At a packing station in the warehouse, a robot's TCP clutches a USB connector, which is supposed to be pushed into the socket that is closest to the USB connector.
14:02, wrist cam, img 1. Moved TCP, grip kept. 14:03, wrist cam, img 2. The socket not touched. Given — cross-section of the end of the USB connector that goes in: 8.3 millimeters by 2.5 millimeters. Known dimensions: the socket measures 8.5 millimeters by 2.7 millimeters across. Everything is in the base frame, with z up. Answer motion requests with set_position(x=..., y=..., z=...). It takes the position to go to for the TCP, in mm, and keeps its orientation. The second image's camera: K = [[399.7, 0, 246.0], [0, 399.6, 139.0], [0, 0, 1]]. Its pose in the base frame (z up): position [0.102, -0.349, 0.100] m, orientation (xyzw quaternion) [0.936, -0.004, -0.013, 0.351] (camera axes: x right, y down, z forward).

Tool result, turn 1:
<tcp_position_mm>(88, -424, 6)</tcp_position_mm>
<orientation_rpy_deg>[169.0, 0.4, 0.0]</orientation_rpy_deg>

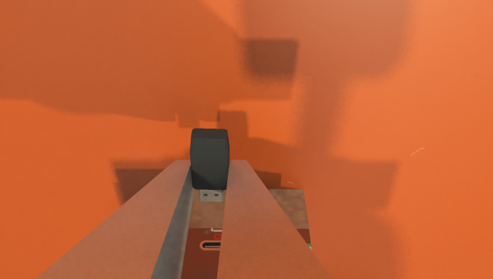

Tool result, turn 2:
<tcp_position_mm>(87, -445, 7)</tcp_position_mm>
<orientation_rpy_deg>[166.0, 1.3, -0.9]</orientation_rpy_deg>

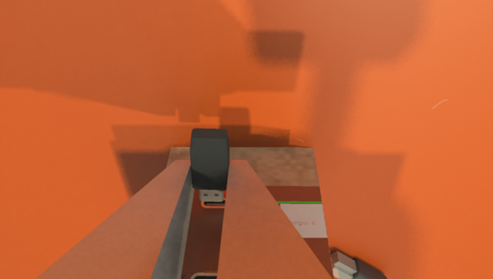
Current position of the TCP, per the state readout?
(87, -445, 7)
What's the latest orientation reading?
[166.0, 1.3, -0.9]
